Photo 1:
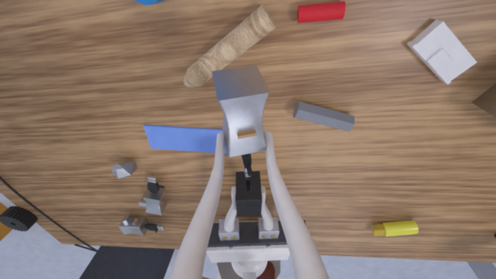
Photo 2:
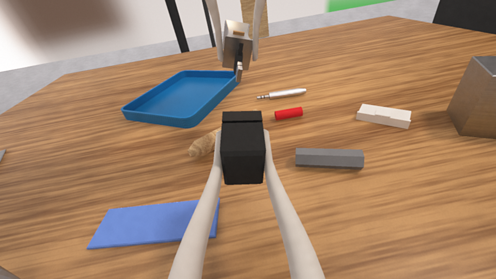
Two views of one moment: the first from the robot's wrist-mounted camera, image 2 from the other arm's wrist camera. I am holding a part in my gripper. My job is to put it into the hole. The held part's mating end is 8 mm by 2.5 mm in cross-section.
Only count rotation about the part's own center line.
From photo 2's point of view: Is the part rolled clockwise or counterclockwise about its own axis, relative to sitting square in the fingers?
Clockwise
